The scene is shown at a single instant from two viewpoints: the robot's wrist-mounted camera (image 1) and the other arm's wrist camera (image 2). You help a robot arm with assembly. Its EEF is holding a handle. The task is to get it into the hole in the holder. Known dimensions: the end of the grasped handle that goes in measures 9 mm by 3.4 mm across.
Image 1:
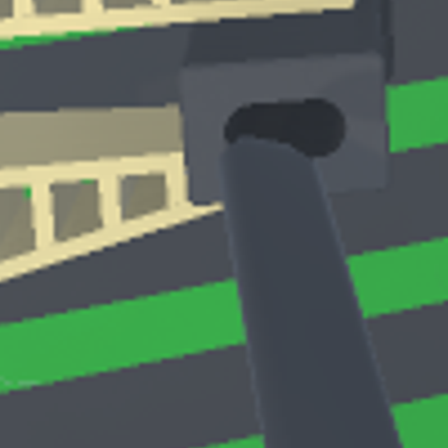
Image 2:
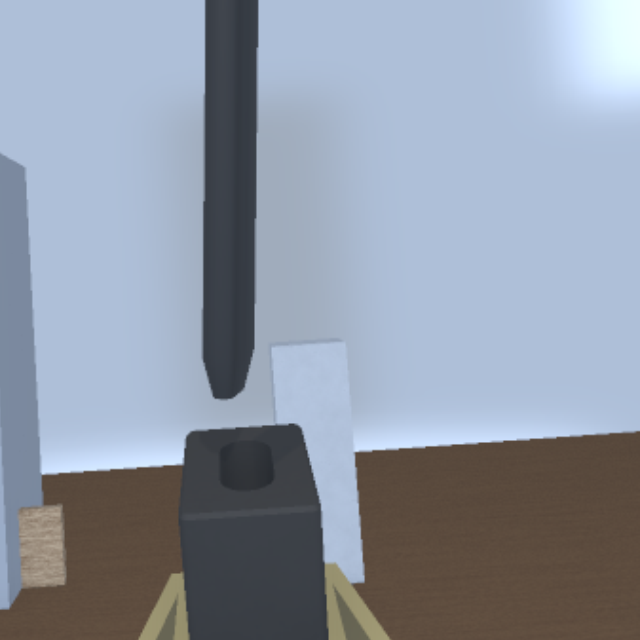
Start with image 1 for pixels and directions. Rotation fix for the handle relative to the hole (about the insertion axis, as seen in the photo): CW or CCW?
CCW

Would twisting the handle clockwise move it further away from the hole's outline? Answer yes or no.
Yes

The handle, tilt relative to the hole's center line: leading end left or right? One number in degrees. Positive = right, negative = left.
-8

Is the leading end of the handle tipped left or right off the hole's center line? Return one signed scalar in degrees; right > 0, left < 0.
-8

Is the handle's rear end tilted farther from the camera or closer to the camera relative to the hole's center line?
Farther

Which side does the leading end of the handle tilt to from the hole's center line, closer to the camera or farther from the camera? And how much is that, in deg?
Closer, 4°

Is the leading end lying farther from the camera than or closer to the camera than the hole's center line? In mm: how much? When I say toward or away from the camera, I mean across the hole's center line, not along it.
Closer, 0.9 mm

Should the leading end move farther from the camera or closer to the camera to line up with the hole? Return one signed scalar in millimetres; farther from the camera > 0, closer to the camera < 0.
0.9
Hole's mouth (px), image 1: (285, 130)
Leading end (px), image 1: (264, 151)
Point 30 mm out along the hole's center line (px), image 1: (275, 262)
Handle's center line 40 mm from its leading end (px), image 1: (322, 399)
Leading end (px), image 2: (228, 392)
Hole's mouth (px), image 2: (246, 463)
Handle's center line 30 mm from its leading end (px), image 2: (231, 90)
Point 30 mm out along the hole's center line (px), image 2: (225, 175)
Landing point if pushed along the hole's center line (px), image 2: (234, 471)
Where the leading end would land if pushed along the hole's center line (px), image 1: (267, 119)

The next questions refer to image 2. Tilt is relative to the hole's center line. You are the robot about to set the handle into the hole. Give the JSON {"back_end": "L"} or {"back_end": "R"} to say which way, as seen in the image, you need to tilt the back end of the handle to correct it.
{"back_end": "L"}

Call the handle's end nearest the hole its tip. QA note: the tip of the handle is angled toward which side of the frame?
Left
